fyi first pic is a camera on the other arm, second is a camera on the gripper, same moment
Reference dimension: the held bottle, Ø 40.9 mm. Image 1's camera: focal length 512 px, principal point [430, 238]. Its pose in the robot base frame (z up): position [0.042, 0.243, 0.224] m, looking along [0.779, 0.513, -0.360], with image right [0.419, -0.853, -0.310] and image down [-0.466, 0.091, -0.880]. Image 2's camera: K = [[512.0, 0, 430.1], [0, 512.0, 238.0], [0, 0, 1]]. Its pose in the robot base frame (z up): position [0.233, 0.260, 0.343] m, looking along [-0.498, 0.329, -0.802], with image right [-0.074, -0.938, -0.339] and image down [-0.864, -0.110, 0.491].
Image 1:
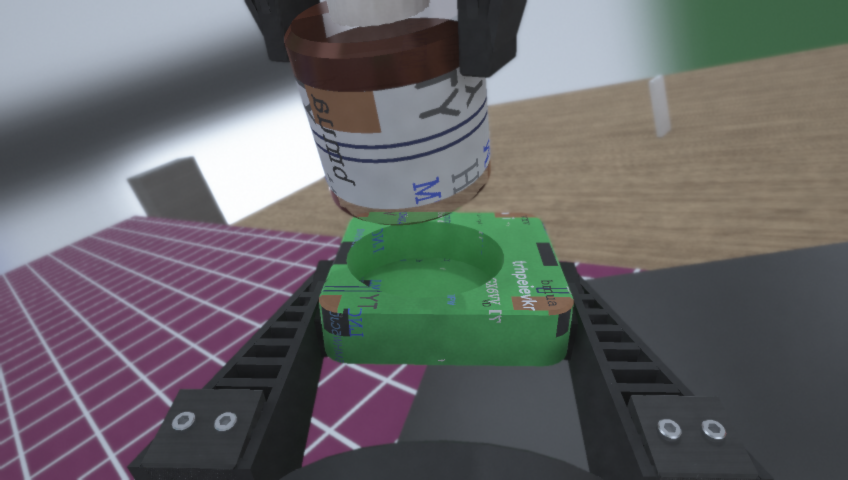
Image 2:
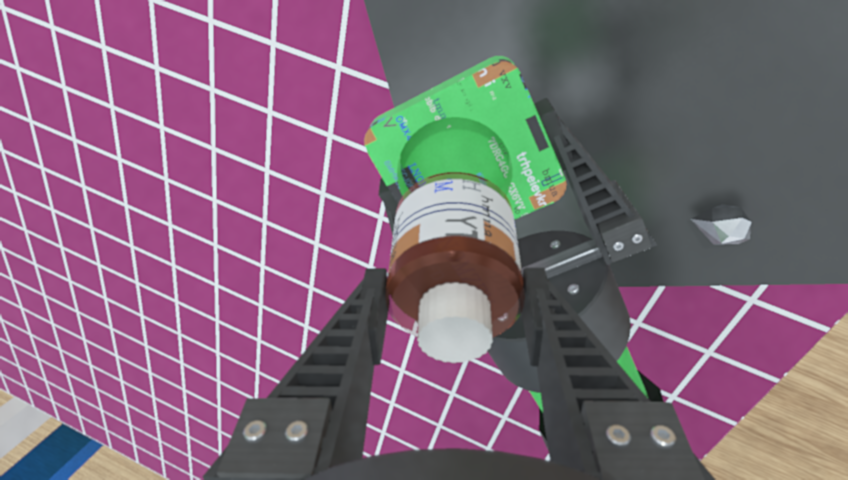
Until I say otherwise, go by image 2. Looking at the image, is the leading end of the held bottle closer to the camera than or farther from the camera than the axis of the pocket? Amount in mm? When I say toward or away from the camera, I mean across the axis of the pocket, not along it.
7 mm farther

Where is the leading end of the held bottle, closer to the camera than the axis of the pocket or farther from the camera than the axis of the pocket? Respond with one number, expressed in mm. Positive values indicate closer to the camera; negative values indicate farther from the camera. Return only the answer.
-7

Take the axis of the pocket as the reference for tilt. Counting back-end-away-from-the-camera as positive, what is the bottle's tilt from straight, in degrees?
15 degrees

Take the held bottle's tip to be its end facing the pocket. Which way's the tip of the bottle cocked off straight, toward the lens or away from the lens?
Toward
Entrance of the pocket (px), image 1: [425, 254]
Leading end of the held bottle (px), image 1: [411, 179]
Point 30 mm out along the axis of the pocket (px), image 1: [424, 153]
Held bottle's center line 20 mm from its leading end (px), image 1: [398, 107]
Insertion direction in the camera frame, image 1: [0.01, 0.89, 0.45]
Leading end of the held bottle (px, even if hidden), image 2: [454, 217]
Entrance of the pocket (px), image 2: [454, 174]
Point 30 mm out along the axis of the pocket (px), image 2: [454, 204]
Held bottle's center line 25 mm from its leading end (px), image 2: [454, 266]
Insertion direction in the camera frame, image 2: [0.04, -0.45, 0.89]
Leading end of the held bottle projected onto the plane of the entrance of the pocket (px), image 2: [454, 191]
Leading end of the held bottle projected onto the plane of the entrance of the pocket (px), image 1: [413, 264]
